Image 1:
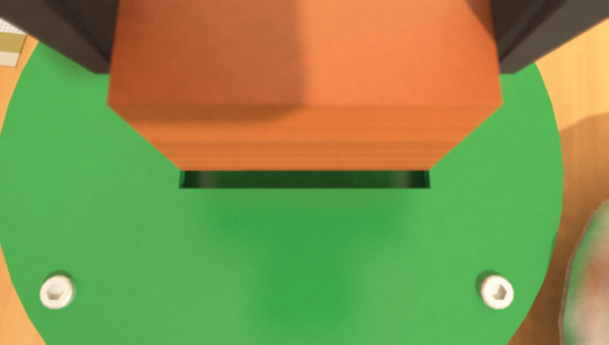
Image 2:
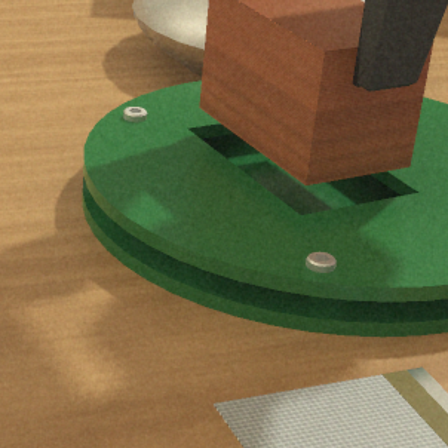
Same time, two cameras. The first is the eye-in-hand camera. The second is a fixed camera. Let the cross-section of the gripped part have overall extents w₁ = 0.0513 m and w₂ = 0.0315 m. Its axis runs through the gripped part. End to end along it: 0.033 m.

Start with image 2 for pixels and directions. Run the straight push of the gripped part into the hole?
Yes. It's lined up and straight, so slide it straight in.
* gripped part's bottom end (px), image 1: x=304, y=100
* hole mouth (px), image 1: x=304, y=112
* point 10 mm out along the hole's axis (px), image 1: x=304, y=94
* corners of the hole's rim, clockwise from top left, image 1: x=190, y=44, x=419, y=44, x=430, y=188, x=178, y=188
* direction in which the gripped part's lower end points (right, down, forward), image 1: [0.00, 0.25, 0.97]
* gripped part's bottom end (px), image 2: x=301, y=136
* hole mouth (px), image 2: x=298, y=159
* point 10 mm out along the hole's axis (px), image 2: x=303, y=123
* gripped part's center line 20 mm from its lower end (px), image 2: x=311, y=61
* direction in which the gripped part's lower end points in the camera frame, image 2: [-0.07, 0.84, 0.54]
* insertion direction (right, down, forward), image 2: [-0.07, 0.84, 0.54]
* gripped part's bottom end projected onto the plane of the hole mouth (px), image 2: x=298, y=159
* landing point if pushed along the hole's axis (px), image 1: x=304, y=111
